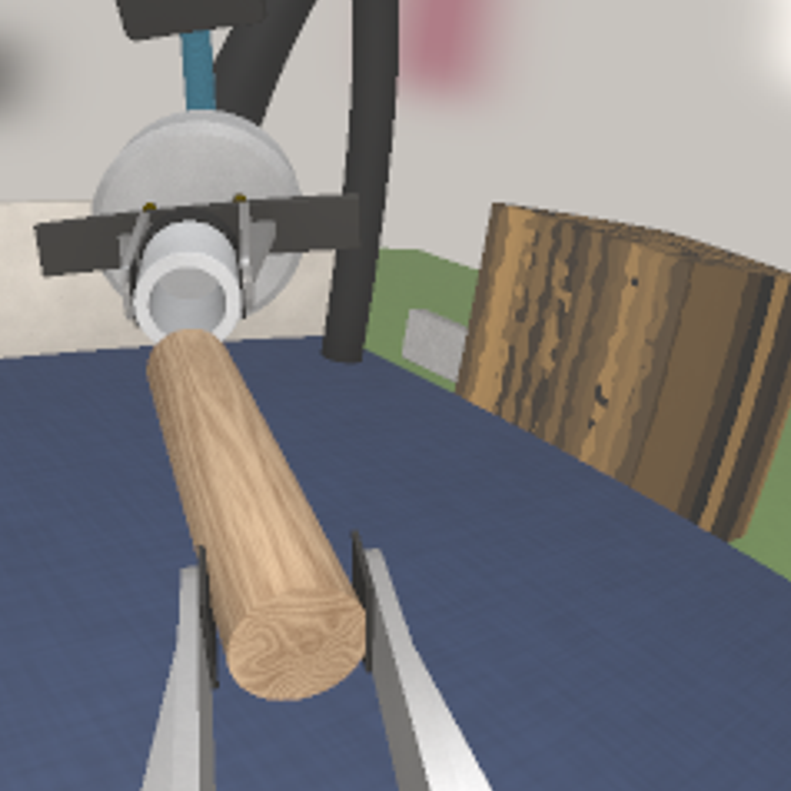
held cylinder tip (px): (188, 368)
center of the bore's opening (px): (187, 304)
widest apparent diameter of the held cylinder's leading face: 85 px
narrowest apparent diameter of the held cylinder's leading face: 77 px
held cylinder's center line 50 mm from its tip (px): (223, 455)
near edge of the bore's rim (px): (188, 267)
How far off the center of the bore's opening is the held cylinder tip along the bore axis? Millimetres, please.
Can't tell exactly from this far: about 24 to 50 mm. A closer look would settle it.
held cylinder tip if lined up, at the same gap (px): (186, 340)
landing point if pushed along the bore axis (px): (189, 329)
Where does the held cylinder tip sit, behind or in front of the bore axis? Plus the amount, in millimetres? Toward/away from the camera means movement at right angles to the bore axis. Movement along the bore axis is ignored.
behind, 7.9 mm
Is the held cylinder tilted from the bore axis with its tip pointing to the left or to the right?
left
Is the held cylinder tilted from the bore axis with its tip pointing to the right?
no
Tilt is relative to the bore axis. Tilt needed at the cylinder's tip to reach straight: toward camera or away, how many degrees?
Toward, 2.2°
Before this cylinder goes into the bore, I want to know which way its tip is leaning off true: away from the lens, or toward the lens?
Away from the lens
